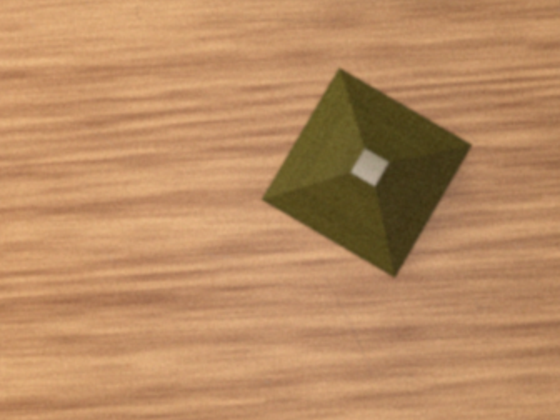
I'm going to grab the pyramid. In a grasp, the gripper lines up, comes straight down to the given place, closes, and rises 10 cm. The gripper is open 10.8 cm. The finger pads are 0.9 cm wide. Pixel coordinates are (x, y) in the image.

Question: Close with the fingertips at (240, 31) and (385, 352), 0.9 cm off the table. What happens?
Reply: It slips out of the fingers as they lift.
